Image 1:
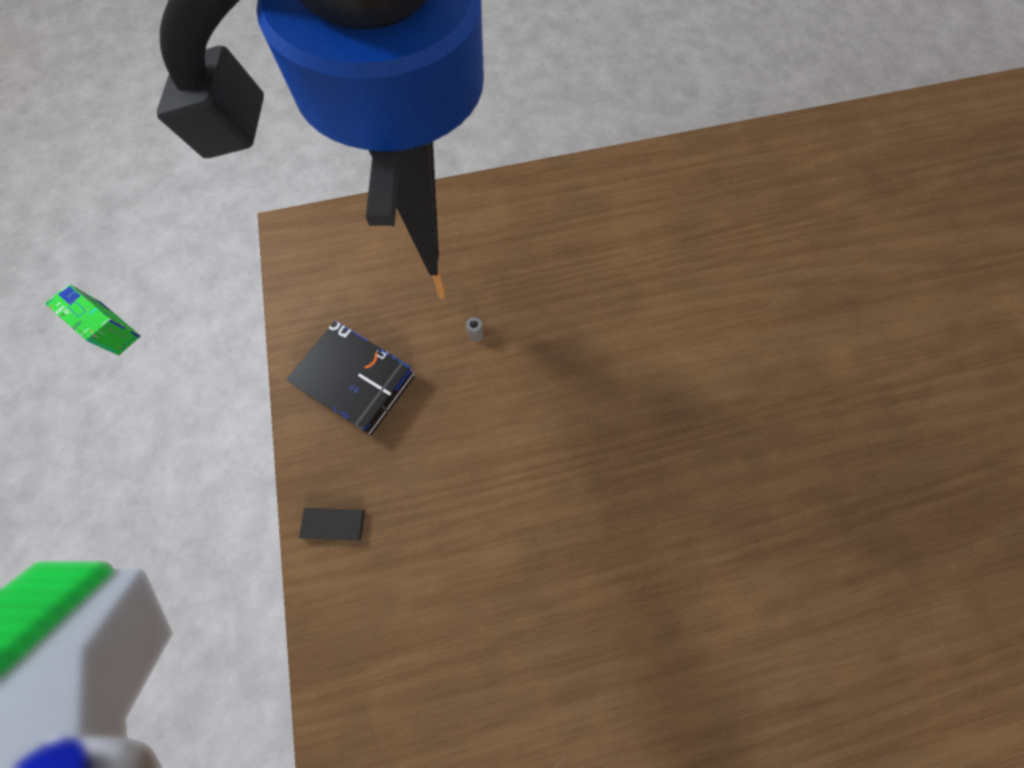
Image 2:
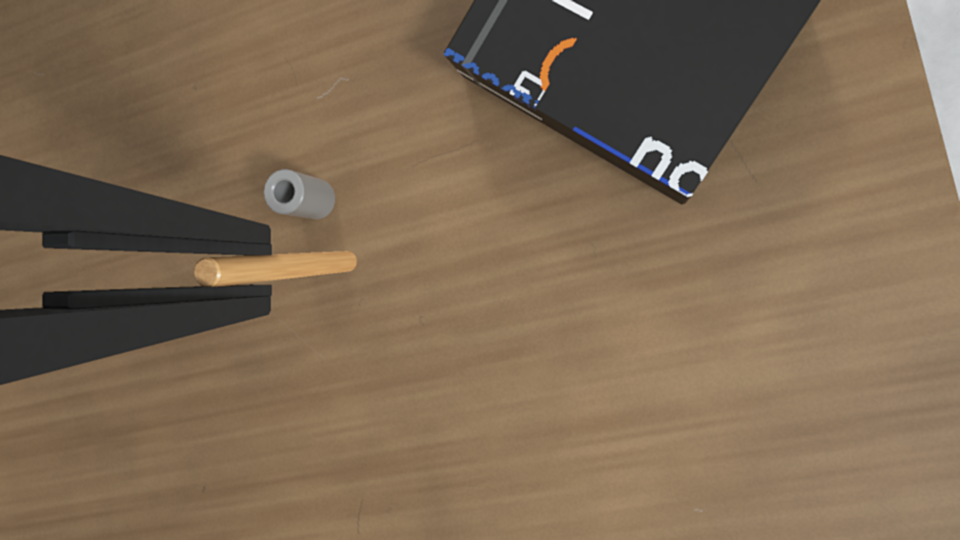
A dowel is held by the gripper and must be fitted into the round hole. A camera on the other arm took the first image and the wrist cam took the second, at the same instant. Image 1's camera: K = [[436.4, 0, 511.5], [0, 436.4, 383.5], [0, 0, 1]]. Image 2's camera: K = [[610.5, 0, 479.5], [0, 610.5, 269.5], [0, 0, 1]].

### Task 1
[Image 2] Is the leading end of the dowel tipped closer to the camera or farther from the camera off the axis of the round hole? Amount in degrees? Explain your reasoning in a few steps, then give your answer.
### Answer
If it were straight, the dowel would be seen about 26° from end-on
It's seen about 26° from end-on
Its tail end leans 26 - 26 = 0°
So: 0°
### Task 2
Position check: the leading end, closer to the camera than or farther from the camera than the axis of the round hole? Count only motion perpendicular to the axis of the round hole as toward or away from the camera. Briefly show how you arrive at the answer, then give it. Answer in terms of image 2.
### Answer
Image 2: leading end at [348, 261], round hole at [283, 191]
Image 1: leading end at [442, 296], round hole at [474, 323]
Let g be the gap along the axis, d the offset away from image 2's camera, and s the offset downward in image 2
s ≈ 16.2 mm
In image 2 it looks -19.1 mm out along the axis: 0.54 g + 0.84 d - 0.07 s = -19.1
In image 1 it looks 25.1 mm out along the axis: 0.46 g - 0.27 d + 0.85 s = 25.1
Solving: g = 8.8 mm, d = -27.0 mm
So: closer
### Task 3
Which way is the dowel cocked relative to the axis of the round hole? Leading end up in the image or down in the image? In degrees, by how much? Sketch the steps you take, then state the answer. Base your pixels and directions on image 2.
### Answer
Leading end at [348, 261]
50 mm back along its center line: [223, 271]
If it were straight, that would be at [222, 257]
The difference has a component of 13.6 px down in the image
At about 5.52 px/mm, that's 13.6 / 5.52 = 2.5 mm
Its tail end leans asin(2.5 / 50) = 3° that way, so its leading end points up in the image
So: up, 3°
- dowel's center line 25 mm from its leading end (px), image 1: [436, 276]
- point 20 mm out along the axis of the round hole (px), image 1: [471, 311]
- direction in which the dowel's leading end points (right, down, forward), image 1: [0.00, 0.37, 0.93]
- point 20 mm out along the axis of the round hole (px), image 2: [239, 181]
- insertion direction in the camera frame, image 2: [0.24, 0.00, 0.97]
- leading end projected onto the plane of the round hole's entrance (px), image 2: [362, 261]
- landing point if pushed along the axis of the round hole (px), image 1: [443, 301]
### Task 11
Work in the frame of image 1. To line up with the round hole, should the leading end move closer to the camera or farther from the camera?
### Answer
closer
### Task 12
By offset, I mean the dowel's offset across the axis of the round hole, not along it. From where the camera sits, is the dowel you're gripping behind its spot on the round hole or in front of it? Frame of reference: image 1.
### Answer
Behind
